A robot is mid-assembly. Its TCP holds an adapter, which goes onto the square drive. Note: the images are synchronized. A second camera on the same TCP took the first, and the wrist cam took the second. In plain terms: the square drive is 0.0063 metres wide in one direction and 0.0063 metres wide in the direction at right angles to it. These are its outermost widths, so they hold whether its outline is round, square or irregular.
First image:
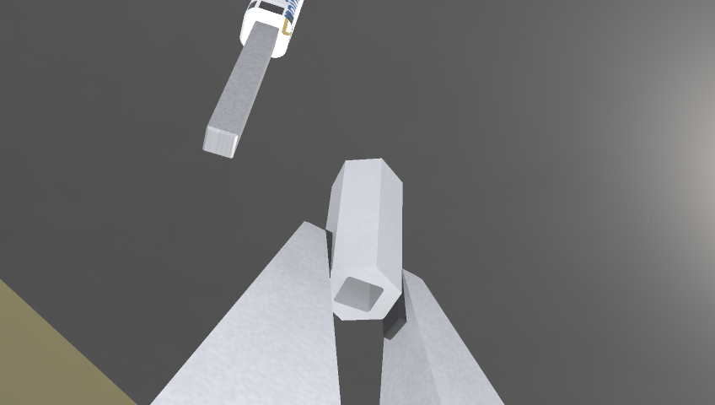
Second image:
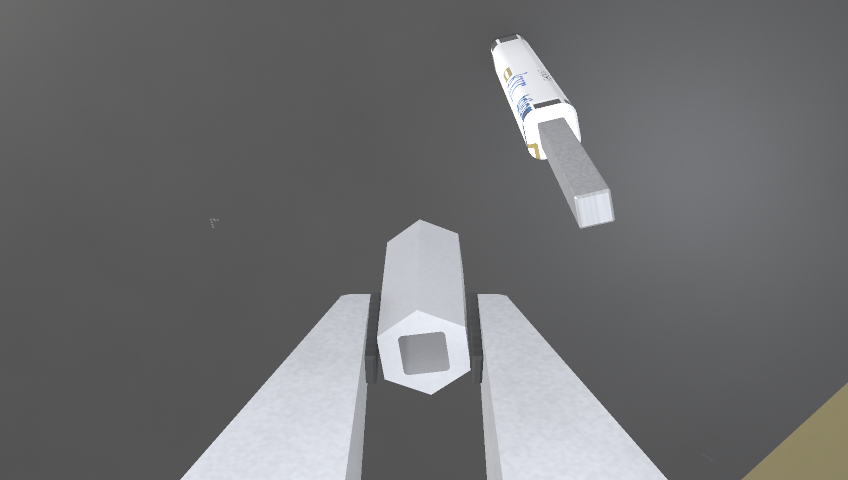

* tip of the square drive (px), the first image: x=219, y=143
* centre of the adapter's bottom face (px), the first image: x=367, y=183
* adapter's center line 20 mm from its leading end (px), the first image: x=362, y=250
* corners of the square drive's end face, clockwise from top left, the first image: x=208, y=129, x=234, y=137, x=230, y=157, x=204, y=150
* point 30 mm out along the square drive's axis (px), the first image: x=175, y=247
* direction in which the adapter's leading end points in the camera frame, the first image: [0.06, -0.63, 0.78]
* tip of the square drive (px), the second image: x=595, y=209
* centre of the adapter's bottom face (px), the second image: x=425, y=255
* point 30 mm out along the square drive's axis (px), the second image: x=638, y=288
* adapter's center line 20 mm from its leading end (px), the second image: x=424, y=313
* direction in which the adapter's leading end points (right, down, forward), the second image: [0.01, -0.43, 0.90]
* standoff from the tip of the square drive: 0.4 mm
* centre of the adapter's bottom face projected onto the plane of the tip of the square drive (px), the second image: x=425, y=254
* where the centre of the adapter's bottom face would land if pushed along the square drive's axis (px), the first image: x=367, y=182
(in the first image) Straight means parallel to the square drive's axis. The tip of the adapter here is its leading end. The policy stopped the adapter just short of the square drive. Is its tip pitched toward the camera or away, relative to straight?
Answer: Its tip is pitched away from the camera.
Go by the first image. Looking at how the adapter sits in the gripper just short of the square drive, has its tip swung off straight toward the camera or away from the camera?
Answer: Its tip has swung 2° away from the camera.
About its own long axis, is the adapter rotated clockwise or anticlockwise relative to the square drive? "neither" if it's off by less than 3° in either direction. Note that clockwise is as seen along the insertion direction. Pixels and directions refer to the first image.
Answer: clockwise
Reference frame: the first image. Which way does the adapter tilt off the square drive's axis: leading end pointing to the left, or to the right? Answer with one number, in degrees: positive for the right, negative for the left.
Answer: -1
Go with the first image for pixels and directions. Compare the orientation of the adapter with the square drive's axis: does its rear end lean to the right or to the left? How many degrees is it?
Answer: 1° right
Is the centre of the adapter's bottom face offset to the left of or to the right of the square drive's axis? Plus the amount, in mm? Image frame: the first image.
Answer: 31.0 mm right
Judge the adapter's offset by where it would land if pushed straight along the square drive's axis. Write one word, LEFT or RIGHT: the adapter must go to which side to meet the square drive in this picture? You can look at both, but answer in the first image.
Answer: LEFT
